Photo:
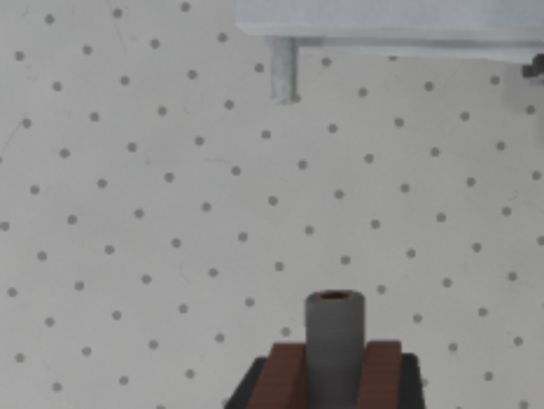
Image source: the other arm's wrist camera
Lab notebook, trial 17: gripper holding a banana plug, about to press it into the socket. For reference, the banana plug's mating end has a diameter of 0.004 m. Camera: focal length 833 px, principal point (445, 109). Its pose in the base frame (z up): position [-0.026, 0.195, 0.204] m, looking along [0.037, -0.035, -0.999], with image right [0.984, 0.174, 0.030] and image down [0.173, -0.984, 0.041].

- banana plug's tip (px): (283, 104)
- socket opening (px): (334, 296)
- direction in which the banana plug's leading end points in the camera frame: [-0.02, 1.00, -0.06]
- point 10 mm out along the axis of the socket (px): (333, 227)
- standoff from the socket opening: 2.8 cm
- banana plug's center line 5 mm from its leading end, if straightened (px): (282, 71)
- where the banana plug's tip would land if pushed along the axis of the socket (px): (287, 286)
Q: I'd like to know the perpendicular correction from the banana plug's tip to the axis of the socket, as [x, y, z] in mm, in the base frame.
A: [7.7, 1.5, 6.5]
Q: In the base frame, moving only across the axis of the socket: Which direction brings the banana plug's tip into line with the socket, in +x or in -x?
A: +x
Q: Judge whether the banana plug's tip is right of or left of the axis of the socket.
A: left
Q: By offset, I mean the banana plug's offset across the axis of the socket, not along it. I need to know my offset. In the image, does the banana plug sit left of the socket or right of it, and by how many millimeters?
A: Left of it, 7 mm
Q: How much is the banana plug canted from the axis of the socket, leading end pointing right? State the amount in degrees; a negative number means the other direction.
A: -3
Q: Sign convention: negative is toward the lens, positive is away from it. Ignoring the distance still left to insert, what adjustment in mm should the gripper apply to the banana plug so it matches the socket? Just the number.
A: -8
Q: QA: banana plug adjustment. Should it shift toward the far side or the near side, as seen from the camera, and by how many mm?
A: Near side, 8 mm
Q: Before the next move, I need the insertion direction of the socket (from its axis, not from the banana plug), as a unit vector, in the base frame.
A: [0.19, -0.98, 0.01]
